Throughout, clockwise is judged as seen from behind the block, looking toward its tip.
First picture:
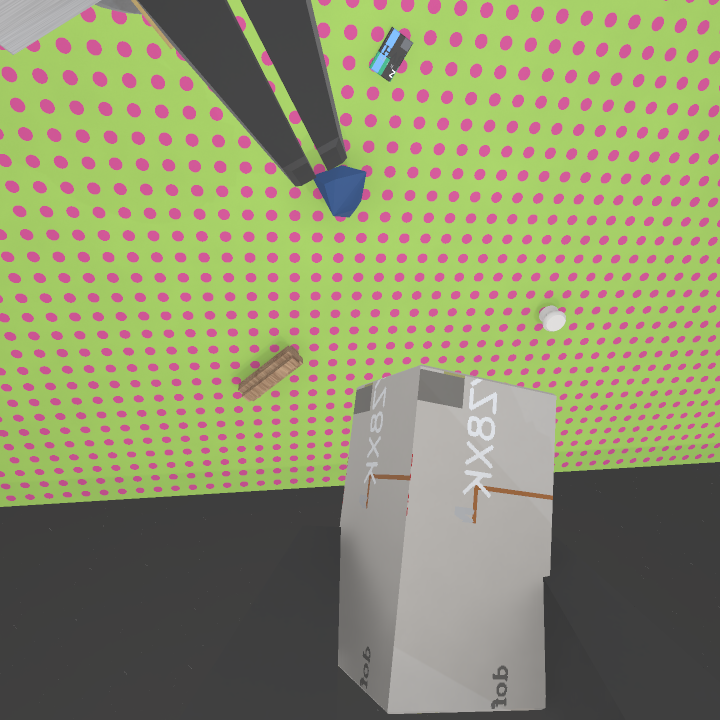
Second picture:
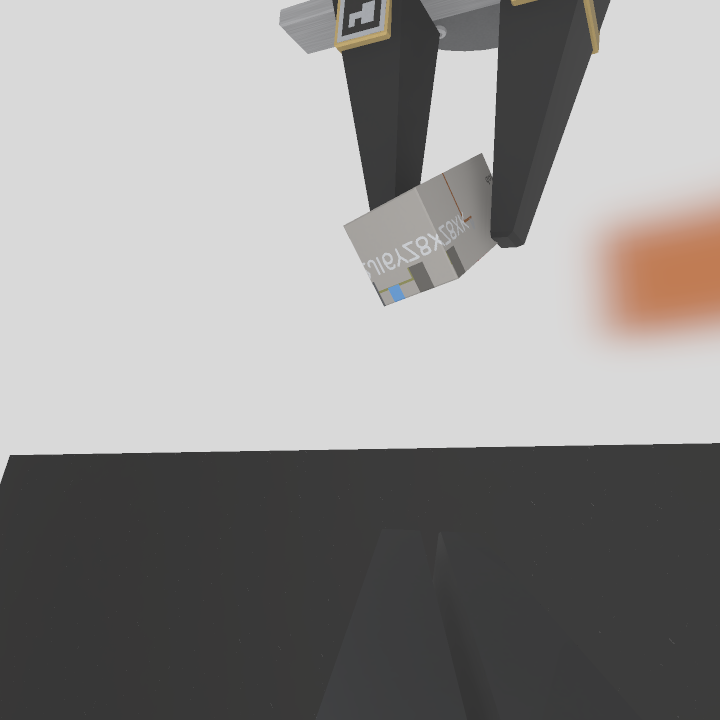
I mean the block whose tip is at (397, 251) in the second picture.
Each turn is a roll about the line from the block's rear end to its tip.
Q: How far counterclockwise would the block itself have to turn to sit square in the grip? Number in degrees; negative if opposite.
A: 19.8
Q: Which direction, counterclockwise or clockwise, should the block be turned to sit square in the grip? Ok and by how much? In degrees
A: 19.8° counterclockwise
